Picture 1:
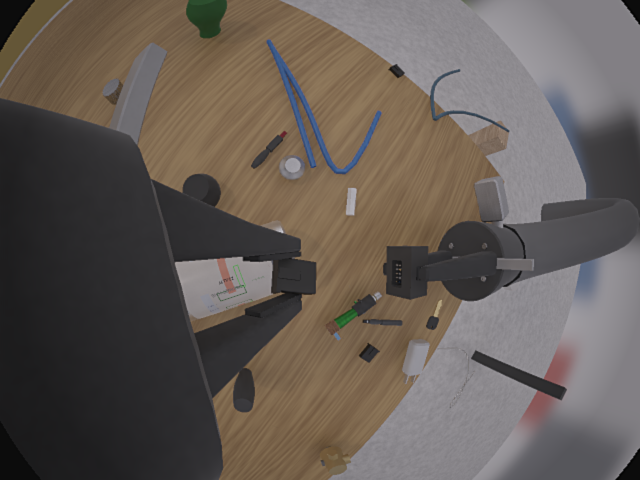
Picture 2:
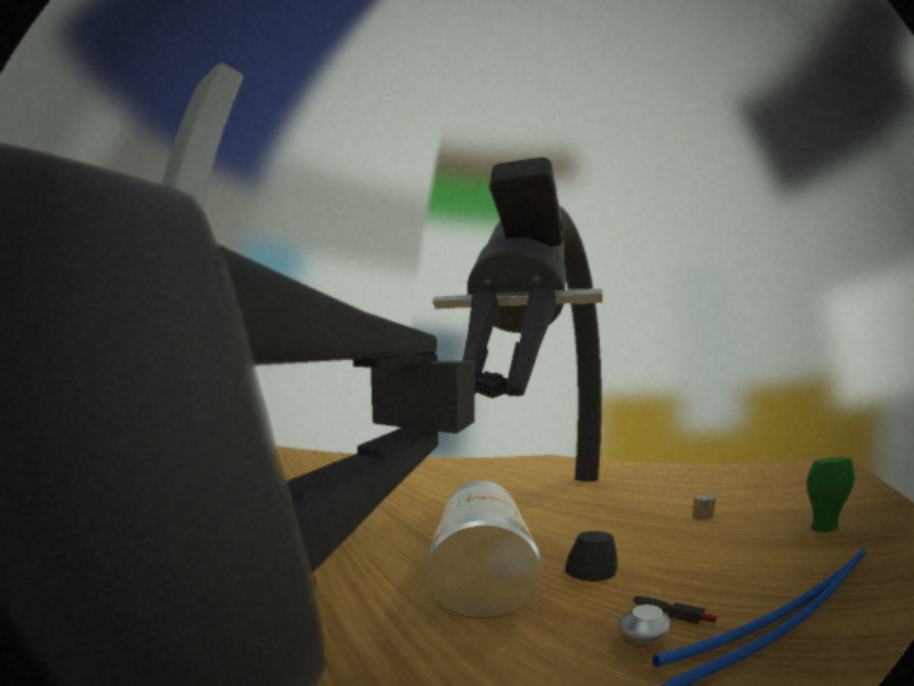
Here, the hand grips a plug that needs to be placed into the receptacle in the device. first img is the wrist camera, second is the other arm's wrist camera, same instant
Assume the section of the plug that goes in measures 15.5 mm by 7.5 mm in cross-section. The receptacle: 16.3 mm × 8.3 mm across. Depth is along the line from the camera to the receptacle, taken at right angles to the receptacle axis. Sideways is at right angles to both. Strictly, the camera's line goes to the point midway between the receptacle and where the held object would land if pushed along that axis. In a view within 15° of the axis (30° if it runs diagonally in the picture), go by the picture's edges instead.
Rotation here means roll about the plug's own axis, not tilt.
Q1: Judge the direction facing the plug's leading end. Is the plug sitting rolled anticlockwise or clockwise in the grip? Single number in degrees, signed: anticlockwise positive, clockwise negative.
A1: -16
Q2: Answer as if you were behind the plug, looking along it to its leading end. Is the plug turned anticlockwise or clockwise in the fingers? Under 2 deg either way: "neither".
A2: Anticlockwise
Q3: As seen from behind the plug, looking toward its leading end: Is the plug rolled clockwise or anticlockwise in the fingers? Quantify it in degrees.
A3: 16 deg anticlockwise
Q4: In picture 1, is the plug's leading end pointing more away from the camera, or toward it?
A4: Away
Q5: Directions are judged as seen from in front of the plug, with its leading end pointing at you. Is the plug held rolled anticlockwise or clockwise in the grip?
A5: Clockwise
